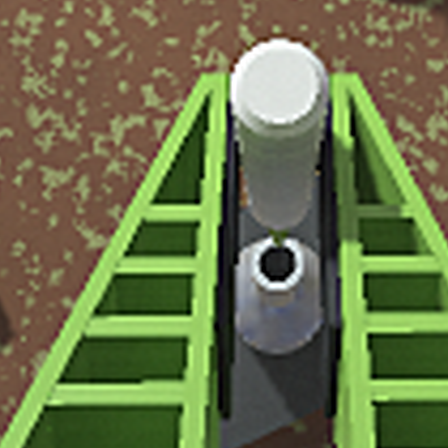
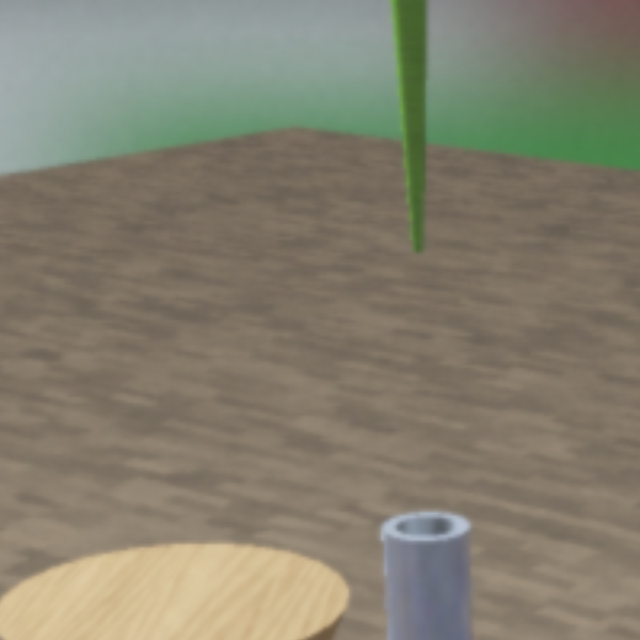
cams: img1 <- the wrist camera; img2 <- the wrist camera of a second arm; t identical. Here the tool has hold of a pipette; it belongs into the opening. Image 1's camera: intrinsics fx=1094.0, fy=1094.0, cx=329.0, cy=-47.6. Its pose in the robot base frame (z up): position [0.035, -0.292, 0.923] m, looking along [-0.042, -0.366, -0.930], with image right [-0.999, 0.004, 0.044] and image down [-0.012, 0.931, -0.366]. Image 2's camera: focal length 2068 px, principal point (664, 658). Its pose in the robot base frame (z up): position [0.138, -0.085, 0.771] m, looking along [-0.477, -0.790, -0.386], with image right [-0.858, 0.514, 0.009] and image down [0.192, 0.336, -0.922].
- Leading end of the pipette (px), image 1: (278, 244)
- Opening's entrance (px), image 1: (277, 263)
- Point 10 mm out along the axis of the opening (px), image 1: (277, 258)
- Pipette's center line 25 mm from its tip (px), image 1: (279, 226)
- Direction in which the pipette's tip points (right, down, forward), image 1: [-0.04, 0.37, 0.93]
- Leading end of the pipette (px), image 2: (418, 251)
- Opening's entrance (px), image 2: (426, 526)
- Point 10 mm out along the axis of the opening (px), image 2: (423, 451)
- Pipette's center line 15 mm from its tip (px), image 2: (413, 124)
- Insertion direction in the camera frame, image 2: [-0.01, 0.92, 0.39]
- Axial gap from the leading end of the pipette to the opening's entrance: 35.2 mm
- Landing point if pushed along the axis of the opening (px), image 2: (428, 526)
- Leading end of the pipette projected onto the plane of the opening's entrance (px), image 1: (278, 264)
